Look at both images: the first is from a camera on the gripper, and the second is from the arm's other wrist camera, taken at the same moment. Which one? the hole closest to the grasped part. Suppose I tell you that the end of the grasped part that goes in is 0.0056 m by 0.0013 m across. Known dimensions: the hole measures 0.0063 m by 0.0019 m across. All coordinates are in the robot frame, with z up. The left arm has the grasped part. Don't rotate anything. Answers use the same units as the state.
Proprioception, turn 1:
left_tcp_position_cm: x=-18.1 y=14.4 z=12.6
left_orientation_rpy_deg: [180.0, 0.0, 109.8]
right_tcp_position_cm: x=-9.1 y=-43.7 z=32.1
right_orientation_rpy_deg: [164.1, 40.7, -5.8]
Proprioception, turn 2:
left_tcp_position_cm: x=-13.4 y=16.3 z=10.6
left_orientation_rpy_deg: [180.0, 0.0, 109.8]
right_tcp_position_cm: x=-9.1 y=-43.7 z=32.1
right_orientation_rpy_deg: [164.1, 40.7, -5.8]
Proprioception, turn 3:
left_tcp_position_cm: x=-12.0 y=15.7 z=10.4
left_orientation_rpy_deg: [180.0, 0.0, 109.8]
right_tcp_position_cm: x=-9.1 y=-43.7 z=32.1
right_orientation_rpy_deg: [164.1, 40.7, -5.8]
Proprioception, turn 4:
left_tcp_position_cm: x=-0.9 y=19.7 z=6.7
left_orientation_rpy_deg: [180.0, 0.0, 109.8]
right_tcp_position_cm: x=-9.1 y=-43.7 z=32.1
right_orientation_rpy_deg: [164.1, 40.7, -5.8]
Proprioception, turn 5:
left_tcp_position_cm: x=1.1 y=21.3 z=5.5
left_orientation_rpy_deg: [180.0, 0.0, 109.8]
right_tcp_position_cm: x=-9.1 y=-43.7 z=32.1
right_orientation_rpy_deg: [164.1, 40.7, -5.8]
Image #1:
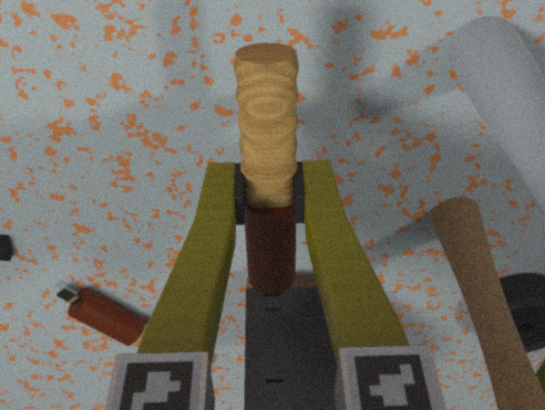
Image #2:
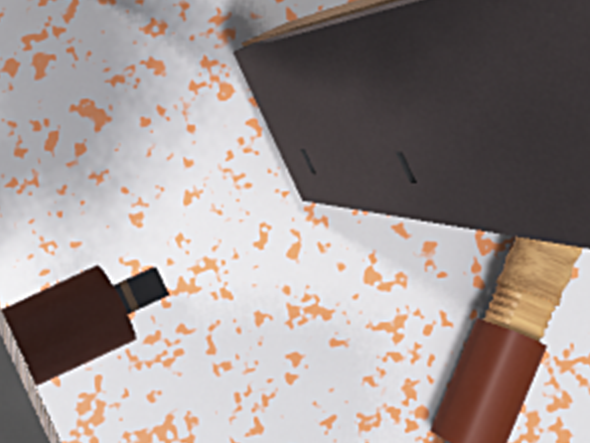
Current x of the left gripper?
1.1 cm
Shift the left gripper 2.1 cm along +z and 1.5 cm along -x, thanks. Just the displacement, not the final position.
x=-1.5 y=0.0 z=2.1
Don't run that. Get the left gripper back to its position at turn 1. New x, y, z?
x=-18.1 y=14.4 z=12.6
